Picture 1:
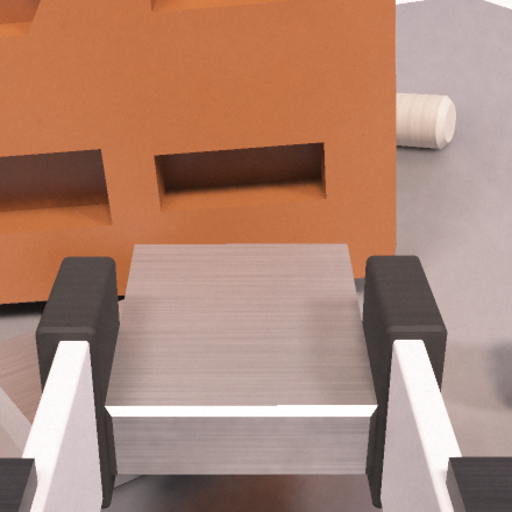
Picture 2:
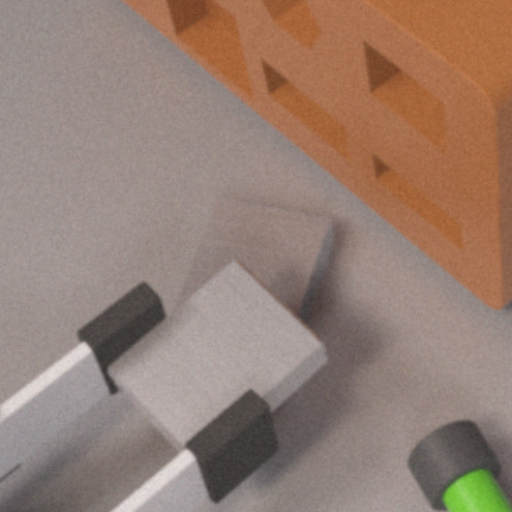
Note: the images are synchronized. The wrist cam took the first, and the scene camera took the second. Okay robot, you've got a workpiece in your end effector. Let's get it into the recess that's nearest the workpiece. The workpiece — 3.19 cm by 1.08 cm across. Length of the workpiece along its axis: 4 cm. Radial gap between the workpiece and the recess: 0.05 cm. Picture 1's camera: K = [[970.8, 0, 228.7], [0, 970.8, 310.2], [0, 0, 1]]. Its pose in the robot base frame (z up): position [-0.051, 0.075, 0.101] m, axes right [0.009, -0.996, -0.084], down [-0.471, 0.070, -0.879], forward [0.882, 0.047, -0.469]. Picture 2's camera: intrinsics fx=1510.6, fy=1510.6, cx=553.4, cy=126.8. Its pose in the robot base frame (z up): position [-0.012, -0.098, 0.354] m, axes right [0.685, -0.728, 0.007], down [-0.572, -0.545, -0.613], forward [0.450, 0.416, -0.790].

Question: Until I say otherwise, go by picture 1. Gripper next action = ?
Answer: Tilt the workpiece's rear end 5 deg towards the camera, pivoting on its leading end. Roll it 4 deg counterclockwise, as seen from its rear end. Shift the workpiece 1.3 mm away from the camera. Then guide it straight in.
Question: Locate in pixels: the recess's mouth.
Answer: [240, 177]
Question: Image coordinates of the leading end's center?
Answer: [240, 271]
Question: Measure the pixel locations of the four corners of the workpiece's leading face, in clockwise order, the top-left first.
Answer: [141, 246], [340, 245], [337, 296], [144, 297]
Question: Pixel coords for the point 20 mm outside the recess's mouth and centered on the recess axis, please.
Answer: [241, 217]
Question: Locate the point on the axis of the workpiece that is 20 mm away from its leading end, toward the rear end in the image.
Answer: [240, 347]
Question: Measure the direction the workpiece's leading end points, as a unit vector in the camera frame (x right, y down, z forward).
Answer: [0.01, -0.55, 0.84]
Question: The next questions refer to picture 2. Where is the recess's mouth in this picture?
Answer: [417, 201]
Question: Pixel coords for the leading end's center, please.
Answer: [283, 308]
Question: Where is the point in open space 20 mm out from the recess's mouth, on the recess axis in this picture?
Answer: [359, 248]
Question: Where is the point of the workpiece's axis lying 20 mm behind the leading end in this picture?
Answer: [220, 363]
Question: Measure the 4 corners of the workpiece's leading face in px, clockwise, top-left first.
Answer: [240, 261], [322, 340], [327, 355], [246, 277]
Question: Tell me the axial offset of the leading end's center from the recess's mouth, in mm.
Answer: 44.9
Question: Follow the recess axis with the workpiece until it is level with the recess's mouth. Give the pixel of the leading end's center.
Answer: [417, 198]
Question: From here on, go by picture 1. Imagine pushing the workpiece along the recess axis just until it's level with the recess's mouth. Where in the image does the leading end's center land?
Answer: [240, 171]
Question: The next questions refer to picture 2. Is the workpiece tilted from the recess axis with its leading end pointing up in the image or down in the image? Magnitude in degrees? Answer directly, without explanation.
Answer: 2 deg up
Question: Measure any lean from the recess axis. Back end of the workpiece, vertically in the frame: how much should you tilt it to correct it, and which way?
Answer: 2°, up
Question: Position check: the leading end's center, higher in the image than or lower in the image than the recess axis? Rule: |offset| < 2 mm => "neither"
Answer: neither
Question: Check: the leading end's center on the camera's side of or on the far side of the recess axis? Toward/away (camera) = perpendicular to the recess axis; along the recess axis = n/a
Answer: camera's side
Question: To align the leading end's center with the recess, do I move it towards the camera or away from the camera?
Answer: away
